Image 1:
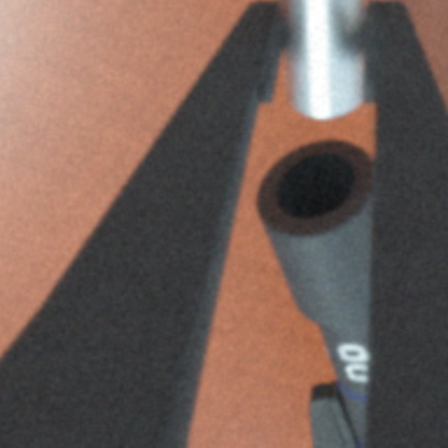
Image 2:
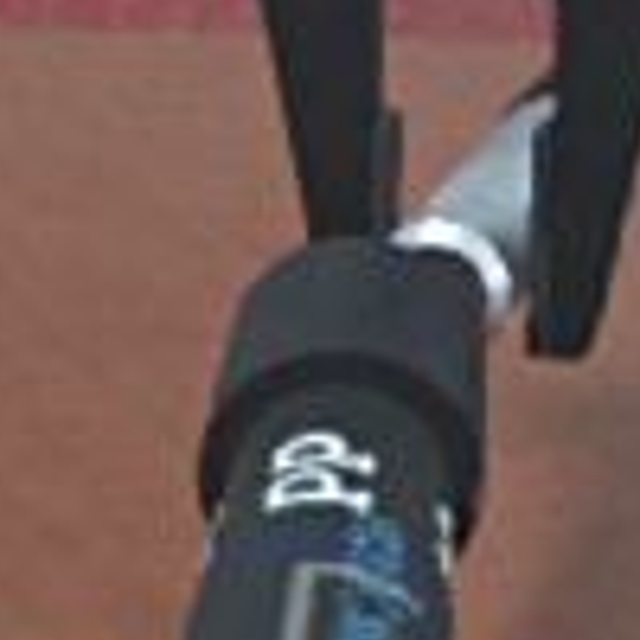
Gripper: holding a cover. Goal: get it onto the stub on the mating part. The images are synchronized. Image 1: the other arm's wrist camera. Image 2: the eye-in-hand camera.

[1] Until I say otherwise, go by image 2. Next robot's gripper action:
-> Swing the cover's rear end 12° left and 6° up in the image, pivoting on its leading end. Move the cover 2.3 mm right. Then push it straight on.
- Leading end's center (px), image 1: (315, 184)
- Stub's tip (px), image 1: (326, 99)
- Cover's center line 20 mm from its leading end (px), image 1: (344, 265)
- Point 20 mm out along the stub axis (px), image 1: (330, 201)
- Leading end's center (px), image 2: (357, 355)
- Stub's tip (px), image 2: (435, 297)
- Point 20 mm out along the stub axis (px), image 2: (375, 368)
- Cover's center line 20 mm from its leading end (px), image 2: (342, 470)
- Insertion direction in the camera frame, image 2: [0.19, -0.31, 0.93]
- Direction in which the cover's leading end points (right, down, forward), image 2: [-0.01, -0.41, 0.91]
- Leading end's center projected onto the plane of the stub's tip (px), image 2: (408, 297)
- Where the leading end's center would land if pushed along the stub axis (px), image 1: (312, 98)

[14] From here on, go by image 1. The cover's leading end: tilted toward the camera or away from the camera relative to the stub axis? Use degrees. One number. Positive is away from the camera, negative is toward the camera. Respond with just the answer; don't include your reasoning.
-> -5

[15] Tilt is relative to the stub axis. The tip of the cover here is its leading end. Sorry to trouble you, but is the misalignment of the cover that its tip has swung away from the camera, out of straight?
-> No

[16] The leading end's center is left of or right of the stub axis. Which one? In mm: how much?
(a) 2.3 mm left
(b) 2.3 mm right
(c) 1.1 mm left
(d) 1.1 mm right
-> a

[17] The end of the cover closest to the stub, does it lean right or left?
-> It leans left.
